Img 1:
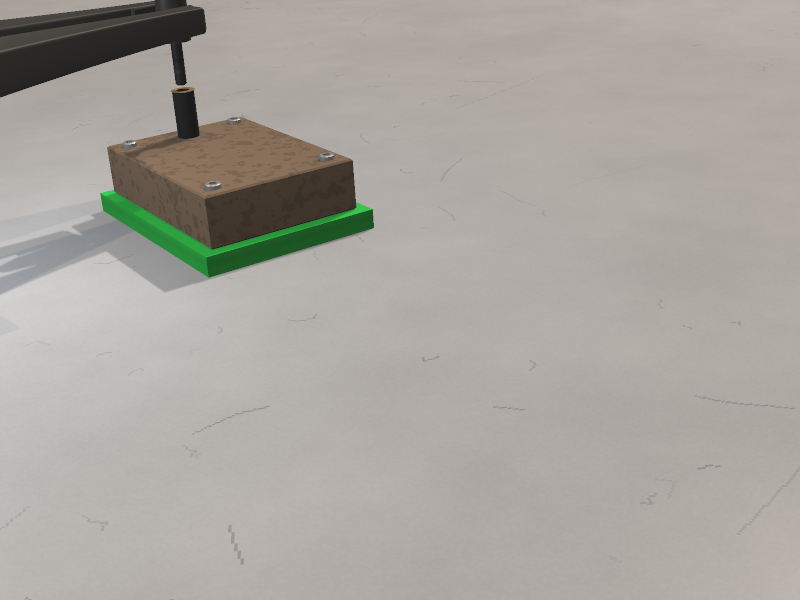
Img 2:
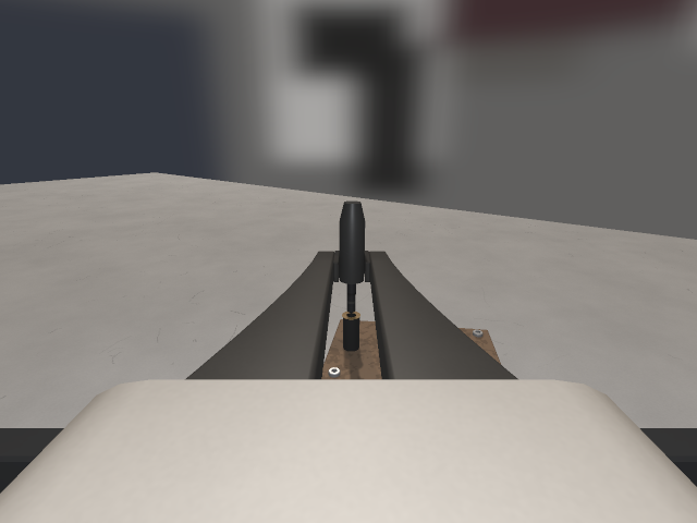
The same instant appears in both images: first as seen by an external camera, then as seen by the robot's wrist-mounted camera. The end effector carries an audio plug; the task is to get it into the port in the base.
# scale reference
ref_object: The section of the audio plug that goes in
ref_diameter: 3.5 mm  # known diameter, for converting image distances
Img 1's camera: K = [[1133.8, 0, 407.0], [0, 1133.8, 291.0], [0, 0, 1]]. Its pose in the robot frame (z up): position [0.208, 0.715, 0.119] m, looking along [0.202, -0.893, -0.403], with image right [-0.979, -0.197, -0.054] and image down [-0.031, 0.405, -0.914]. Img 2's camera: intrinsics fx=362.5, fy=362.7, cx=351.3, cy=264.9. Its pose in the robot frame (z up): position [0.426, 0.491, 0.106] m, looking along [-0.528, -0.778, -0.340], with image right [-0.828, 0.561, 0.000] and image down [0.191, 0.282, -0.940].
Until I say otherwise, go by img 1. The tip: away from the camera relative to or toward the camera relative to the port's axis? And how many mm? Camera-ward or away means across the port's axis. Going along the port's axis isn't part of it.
Toward, 0.1 mm
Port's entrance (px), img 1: [182, 90]
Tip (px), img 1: [181, 84]
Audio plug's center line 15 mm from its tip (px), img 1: [175, 37]
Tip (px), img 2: [351, 311]
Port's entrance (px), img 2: [351, 315]
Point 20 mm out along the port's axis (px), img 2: [351, 269]
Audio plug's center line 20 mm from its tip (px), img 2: [351, 265]
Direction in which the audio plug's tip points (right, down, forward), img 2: [-0.01, 0.94, 0.34]
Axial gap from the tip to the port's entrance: 1.7 mm
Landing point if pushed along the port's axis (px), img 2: [351, 315]
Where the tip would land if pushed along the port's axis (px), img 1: [182, 90]
